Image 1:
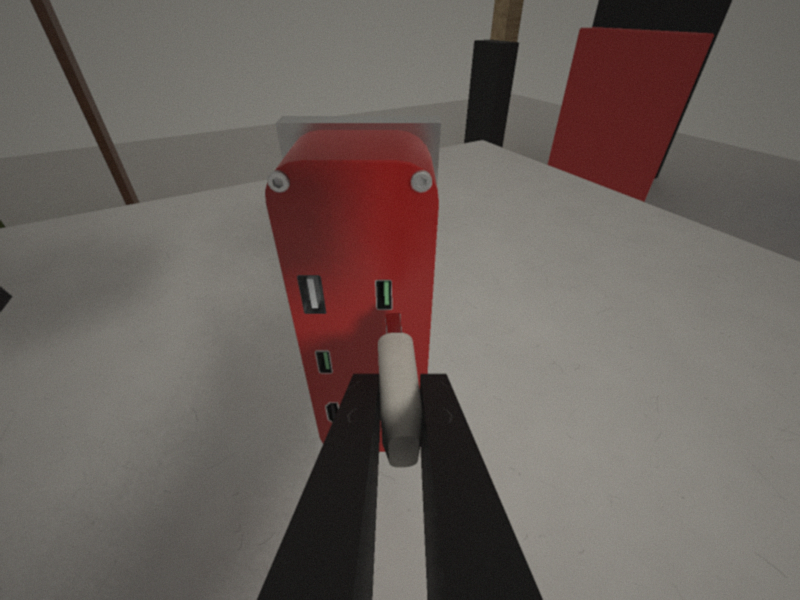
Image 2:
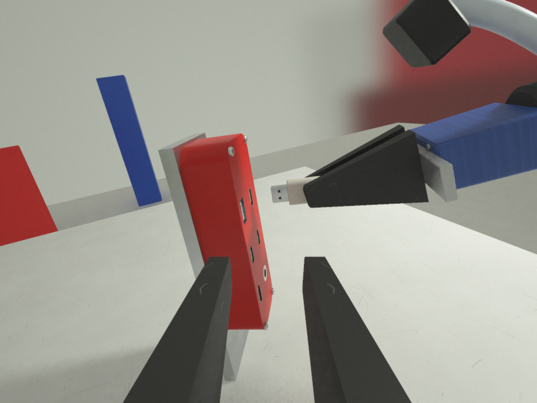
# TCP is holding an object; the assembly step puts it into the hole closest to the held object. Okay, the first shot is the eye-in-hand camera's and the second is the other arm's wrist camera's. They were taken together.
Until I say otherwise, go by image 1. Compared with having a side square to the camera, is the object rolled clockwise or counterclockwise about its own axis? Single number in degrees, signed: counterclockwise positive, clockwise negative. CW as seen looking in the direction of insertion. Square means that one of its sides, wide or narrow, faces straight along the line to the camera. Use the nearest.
-3

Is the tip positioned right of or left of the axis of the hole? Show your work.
Tip at (393,327), hole at (383,295)
Gap along the axis ≈ 15.3 mm
Pushed straight in, it lands at (393,297)
Its miss has a component of 9.7 px right
Scale that way ≈ 2.89 px/mm
Offset = 9.7 / 2.89 = 3.4 mm
=> Right

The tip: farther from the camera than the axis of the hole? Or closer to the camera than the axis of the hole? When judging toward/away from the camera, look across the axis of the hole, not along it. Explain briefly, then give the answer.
Image 1: tip at (393,327), hole at (383,295)
Image 2: tip at (272,194), hole at (250,197)
Let g be the gap along the axis, d the offset away from image 1's camera, and s the offset to the right in image 1
s ≈ 3.4 mm
In image 1 it looks 9.8 mm out along the axis: 0.61 g + 0.79 d - 0.02 s = 9.8
In image 2 it looks 15.7 mm out along the axis: 0.97 g + 0.07 d + 0.23 s = 15.7
Solving: g = 15.3 mm, d = 0.7 mm
=> Farther

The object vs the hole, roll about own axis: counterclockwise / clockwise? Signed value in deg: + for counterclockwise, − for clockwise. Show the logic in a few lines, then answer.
Across its tip, its midline runs from (385,327) to (400,326)
Matched to the hole, that would run from (385,327) to (400,326)
So it's rolled about 0°
=> 0

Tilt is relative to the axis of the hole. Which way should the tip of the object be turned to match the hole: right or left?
Right

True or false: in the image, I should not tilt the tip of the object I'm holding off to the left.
True
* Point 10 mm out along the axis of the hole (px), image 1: (382,314)
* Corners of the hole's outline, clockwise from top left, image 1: (375,280), (390,280), (391,309), (377,309)
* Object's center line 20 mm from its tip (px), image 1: (397,376)
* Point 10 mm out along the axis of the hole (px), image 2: (264,195)
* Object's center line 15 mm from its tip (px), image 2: (292,192)
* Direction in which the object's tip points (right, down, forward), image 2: [-0.99, 0.11, 0.12]
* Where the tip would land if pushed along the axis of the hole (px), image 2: (251,196)
